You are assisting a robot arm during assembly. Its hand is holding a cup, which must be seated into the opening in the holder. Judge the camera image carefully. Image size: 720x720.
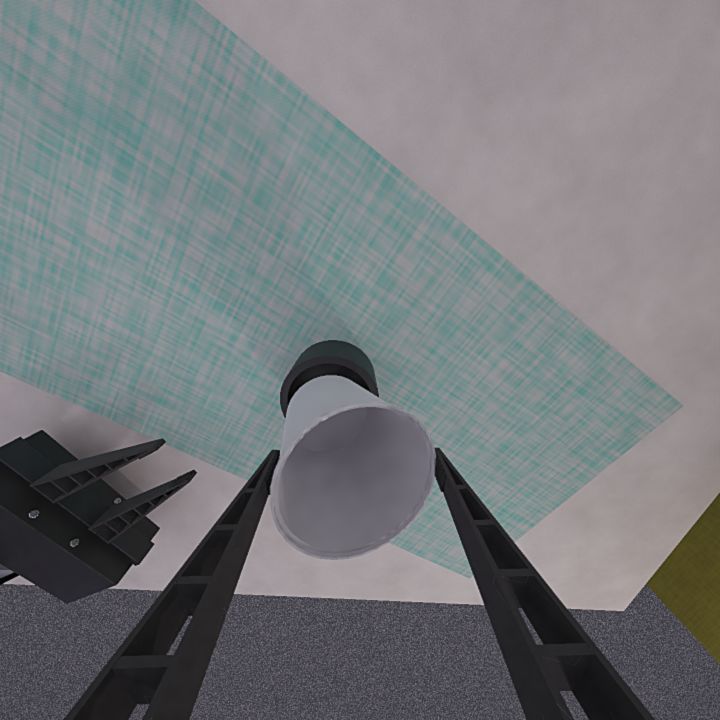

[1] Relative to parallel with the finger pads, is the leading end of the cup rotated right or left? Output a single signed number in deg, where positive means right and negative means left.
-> -17
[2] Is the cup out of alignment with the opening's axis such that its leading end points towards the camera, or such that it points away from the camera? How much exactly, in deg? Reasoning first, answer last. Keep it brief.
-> Leading end at (328, 414)
50 mm back along its center line: (348, 456)
If it were straight, that would be at (318, 472)
The difference has a component of 16.2 px towards the camera
At about 1.65 px/mm, that's 16.2 / 1.65 = 9.8 mm
Its rear end leans asin(9.8 / 50) = 11° that way, so its leading end points away from the camera
Final answer: away, 11°
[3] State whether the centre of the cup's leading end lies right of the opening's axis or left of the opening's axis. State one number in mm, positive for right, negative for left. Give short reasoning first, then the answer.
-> Leading end at (328, 414), opening at (329, 402)
Gap along the axis ≈ 10.0 mm
Pushed straight in, it lands at (330, 407)
Its miss has a component of 1.2 px right
Scale that way ≈ 1.42 px/mm
Offset = 1.2 / 1.42 = 0.8 mm
Final answer: 0.8
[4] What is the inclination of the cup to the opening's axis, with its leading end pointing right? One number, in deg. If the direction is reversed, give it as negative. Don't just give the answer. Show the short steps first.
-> Leading end at (328, 414)
50 mm back along its center line: (348, 456)
If it were straight, that would be at (318, 472)
The difference has a component of 26.1 px right
At about 2.07 px/mm, that's 26.1 / 2.07 = 12.6 mm
Its rear end leans asin(12.6 / 50) = 15° that way, so its leading end points left
Final answer: -15
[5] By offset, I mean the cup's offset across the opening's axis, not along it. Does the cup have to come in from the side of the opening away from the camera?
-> Yes
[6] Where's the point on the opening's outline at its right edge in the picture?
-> (370, 409)
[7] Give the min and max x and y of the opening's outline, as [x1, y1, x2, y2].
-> [287, 363, 371, 437]
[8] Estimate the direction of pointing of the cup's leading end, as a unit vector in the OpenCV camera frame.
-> [-0.30, -0.19, 0.93]
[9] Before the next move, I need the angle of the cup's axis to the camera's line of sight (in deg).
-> 26°
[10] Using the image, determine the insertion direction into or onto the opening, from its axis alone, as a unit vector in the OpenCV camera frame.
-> [-0.02, -0.35, 0.94]
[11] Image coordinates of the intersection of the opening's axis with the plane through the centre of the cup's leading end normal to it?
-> (328, 410)
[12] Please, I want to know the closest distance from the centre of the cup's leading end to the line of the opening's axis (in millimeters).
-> 3.6 mm
